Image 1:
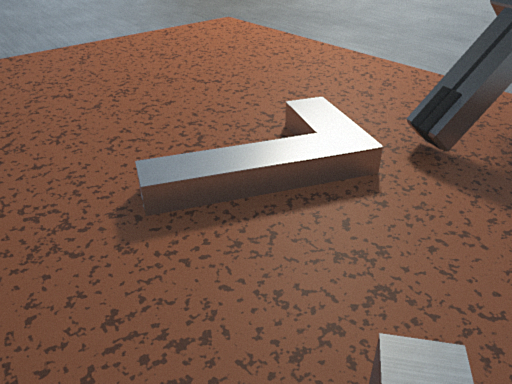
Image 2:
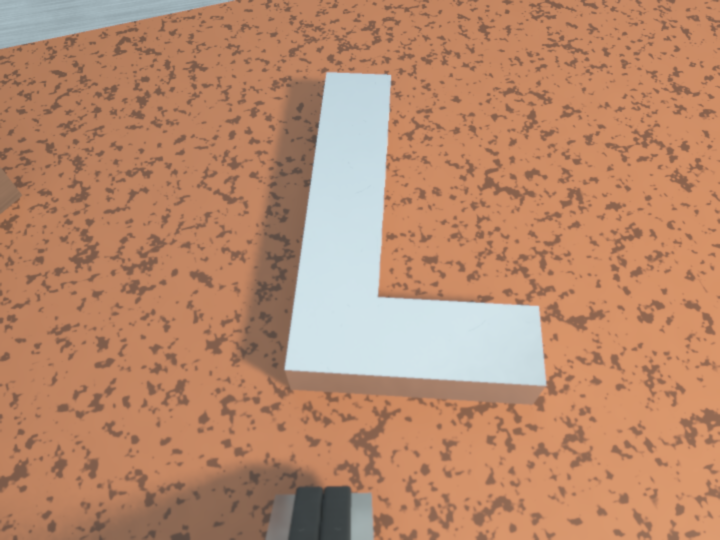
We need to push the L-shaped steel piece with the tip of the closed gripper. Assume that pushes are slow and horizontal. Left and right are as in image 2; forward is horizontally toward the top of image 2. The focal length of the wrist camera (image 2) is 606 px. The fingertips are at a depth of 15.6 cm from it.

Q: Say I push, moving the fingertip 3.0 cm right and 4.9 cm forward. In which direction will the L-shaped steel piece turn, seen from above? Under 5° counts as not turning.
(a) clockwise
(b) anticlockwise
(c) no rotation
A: b

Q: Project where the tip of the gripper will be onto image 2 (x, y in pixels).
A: (429, 343)

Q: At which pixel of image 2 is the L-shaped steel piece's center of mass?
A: (374, 249)

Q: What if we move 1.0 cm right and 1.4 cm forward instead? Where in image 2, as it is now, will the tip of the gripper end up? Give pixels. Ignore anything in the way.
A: (363, 465)
